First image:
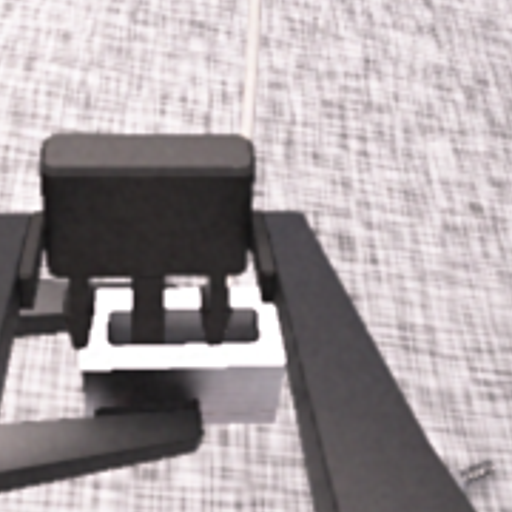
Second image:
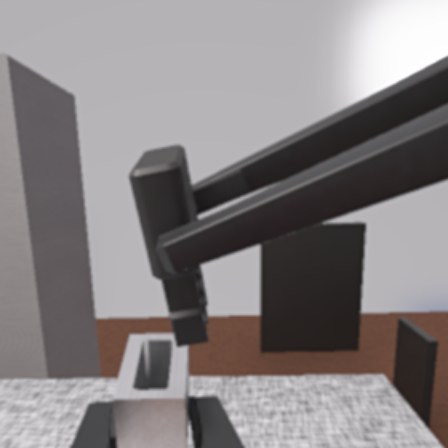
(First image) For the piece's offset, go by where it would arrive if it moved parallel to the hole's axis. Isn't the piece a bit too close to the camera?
Yes
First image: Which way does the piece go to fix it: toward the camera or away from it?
Away from the camera, 11.3 mm.
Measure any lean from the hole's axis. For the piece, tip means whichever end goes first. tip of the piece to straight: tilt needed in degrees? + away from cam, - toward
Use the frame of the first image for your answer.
+10°
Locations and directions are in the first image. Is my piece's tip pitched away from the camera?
No.
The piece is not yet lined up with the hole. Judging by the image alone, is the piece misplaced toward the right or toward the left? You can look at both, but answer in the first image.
Toward the left
